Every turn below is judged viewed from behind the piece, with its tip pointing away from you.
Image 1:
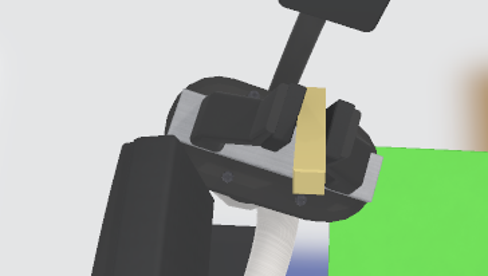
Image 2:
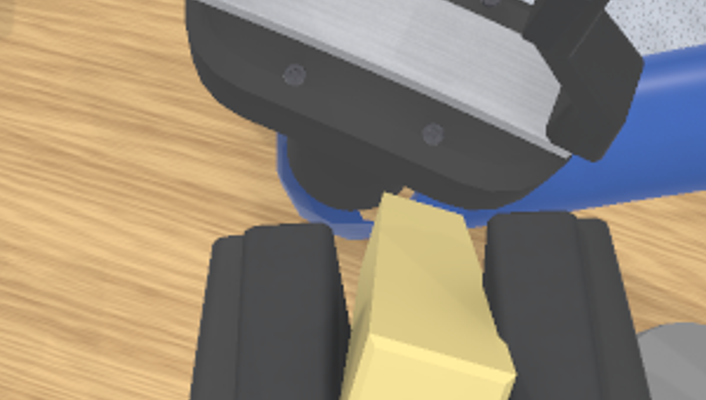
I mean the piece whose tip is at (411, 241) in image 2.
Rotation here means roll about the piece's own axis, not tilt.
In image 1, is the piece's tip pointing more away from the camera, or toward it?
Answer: Toward

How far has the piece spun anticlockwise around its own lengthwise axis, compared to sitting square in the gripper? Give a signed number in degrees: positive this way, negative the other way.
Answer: -20

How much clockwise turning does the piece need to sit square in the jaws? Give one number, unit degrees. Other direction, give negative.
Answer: -20
